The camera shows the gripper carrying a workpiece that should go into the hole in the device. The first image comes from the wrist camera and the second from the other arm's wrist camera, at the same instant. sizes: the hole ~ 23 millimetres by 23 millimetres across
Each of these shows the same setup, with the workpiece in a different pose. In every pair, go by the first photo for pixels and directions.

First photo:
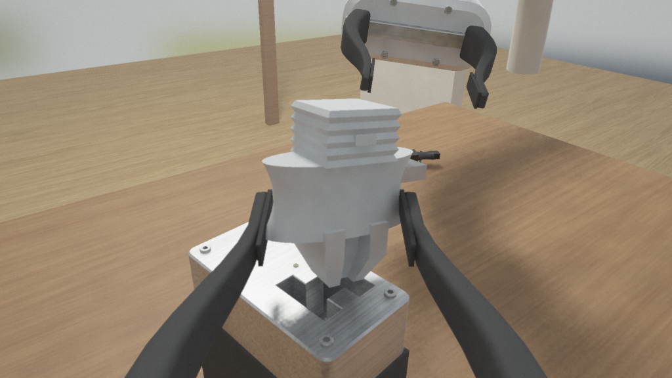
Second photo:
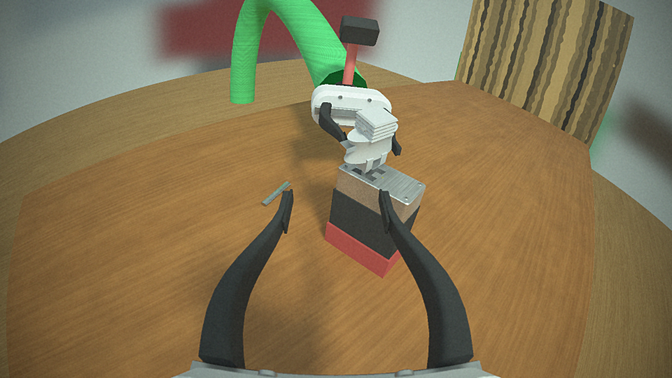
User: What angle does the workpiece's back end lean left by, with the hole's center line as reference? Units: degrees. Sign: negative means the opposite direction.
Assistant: -2
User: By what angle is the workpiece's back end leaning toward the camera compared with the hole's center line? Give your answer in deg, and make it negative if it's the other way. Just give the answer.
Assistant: -11
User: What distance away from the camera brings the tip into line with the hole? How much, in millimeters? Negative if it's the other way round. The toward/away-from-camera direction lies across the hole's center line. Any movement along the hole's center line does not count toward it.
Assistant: 0
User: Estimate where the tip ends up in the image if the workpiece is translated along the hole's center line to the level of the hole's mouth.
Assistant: (336, 285)
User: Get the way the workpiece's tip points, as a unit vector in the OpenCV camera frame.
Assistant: [-0.04, 0.95, 0.30]

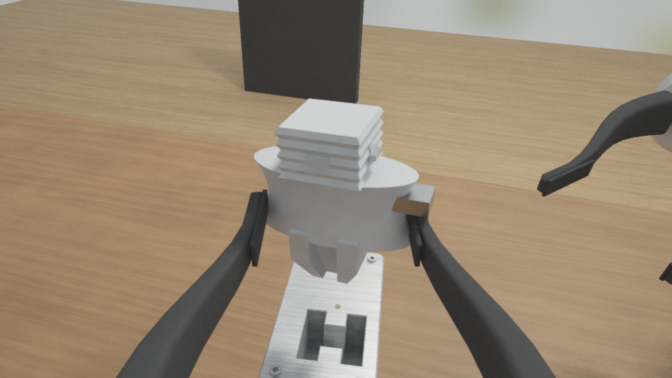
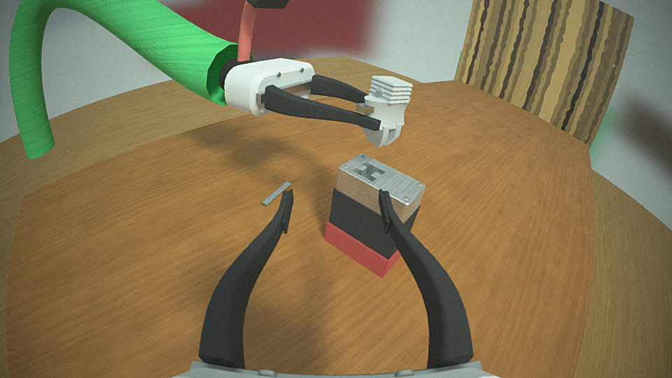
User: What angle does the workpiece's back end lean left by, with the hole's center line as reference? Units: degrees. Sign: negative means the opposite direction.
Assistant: 3
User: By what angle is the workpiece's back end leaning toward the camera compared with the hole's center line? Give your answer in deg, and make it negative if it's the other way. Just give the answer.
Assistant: 0
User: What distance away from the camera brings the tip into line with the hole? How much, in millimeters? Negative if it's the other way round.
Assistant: -3
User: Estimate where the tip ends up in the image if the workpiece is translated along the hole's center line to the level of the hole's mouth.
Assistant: (333, 328)
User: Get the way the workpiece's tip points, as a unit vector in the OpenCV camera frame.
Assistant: [0.03, 0.85, 0.53]

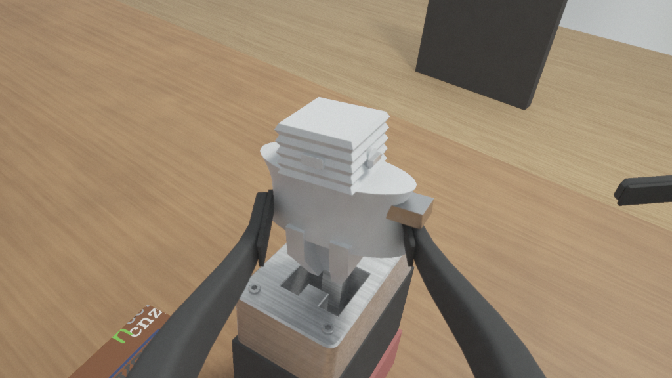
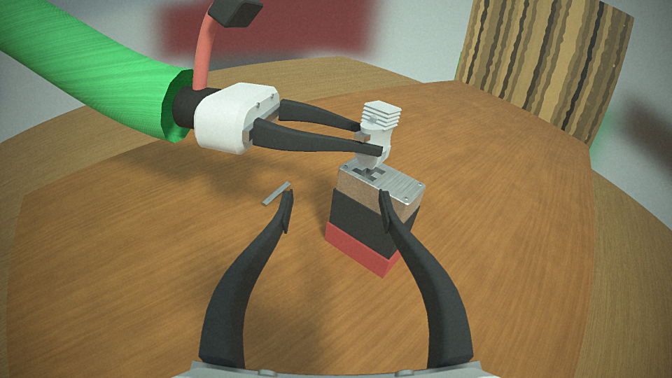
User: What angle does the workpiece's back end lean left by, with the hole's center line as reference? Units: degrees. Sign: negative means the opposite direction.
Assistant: 5
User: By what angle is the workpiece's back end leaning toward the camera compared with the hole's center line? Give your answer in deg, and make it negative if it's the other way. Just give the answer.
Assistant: -2
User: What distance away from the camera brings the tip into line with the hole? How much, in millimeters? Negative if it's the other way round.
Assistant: 1
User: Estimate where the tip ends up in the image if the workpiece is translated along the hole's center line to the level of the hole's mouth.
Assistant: (332, 282)
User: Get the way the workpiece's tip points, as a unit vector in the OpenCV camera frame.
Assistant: [0.00, 0.84, 0.54]

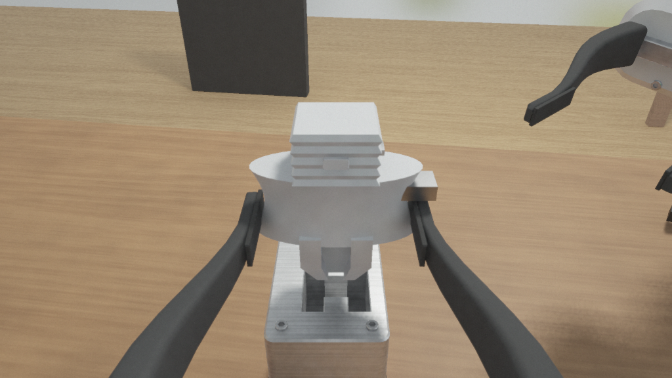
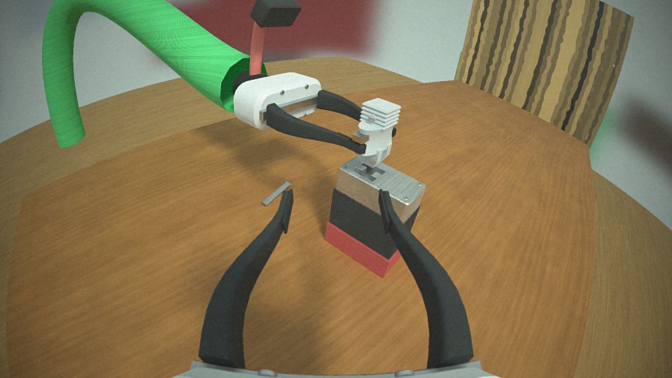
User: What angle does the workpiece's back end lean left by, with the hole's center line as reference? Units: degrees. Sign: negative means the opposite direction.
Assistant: 0
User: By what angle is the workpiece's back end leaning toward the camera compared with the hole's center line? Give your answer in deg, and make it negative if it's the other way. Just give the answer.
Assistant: 0
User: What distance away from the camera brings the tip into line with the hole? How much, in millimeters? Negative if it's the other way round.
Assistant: 0
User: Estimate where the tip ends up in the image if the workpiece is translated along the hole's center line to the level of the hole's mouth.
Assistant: (336, 286)
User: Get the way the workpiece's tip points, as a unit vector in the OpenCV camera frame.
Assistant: [0.00, 0.84, 0.54]
